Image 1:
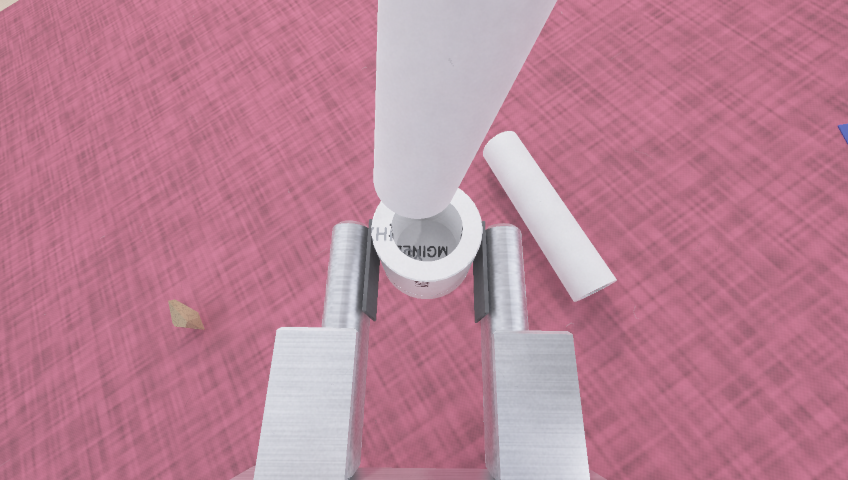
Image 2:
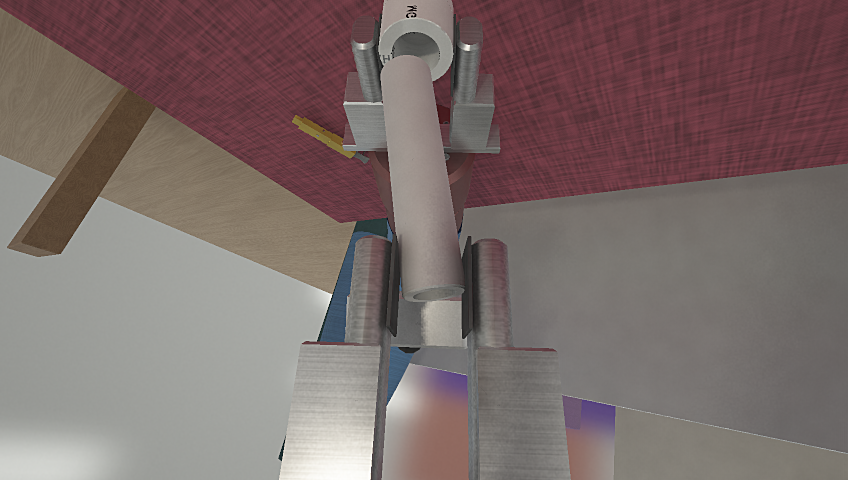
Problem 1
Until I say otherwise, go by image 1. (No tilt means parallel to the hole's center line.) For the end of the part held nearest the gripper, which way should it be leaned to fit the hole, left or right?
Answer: left
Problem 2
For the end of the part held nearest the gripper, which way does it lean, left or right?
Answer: right
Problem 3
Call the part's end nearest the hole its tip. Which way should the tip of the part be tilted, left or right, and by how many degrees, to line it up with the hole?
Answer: Right, 8.7 degrees
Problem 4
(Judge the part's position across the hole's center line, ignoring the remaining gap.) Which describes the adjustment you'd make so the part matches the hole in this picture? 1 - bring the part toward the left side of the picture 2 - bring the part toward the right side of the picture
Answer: 2
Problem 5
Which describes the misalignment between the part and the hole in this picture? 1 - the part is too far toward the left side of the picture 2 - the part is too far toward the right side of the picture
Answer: 1
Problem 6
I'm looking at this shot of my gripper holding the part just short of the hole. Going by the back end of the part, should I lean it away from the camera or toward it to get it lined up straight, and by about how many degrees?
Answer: Away from the camera, 1.7°
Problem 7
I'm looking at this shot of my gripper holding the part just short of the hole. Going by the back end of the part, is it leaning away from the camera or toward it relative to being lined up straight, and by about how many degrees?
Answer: Toward the camera, 1.7°
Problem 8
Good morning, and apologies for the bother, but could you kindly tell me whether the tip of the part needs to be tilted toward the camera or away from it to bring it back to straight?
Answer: Toward
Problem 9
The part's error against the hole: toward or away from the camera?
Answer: Away
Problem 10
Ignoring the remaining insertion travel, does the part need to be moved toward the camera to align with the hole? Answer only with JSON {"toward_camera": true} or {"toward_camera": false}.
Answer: {"toward_camera": true}
